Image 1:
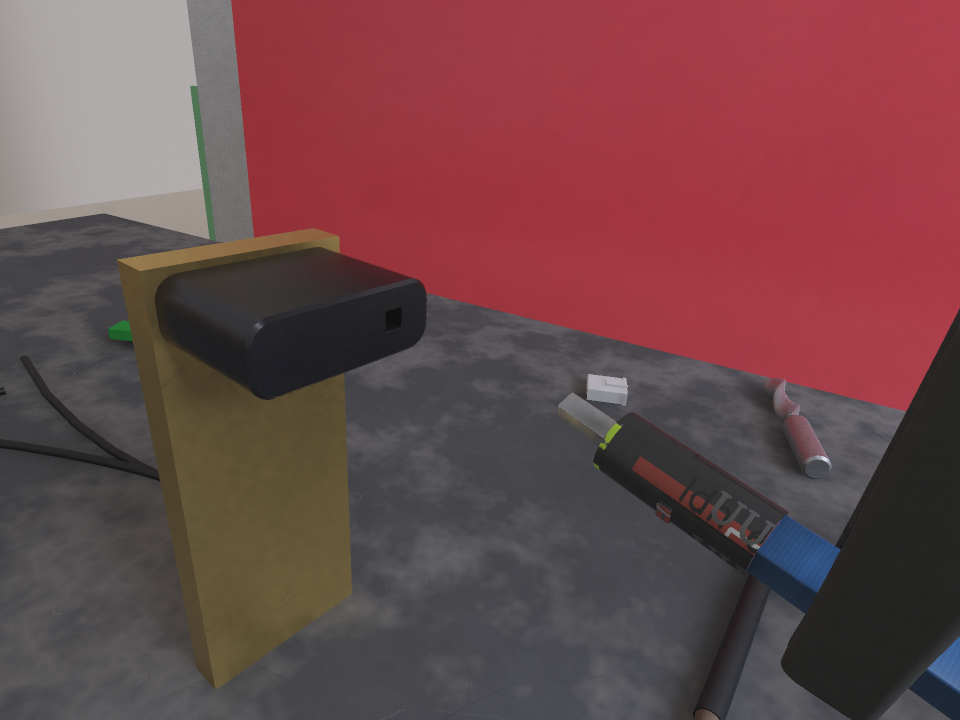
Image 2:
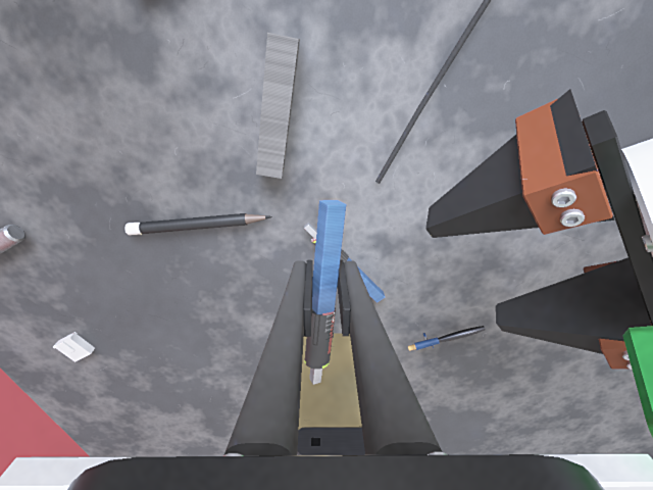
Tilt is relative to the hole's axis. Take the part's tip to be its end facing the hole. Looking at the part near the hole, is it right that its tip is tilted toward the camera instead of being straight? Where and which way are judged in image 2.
Yes

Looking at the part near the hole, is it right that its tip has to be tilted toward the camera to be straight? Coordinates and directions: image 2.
No

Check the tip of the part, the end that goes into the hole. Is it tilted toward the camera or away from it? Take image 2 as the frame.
Toward the camera

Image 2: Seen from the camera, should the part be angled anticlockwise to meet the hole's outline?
No

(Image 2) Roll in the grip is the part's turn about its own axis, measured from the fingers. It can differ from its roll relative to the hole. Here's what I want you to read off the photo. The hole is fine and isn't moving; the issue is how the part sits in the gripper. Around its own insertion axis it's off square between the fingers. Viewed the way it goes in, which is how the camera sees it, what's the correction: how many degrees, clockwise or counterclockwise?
26 degrees clockwise

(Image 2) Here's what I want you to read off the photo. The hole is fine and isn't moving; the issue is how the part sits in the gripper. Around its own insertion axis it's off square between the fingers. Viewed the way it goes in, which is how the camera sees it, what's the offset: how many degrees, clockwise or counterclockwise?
26 degrees counterclockwise

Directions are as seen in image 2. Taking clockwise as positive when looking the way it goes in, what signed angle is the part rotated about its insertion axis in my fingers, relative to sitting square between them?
-26°

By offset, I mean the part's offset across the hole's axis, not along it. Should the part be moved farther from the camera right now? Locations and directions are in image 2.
No

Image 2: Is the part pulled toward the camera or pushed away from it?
pushed

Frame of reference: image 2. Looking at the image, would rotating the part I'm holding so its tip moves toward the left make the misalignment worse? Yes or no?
Yes

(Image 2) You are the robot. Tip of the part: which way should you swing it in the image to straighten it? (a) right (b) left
a

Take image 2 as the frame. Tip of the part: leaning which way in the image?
Left
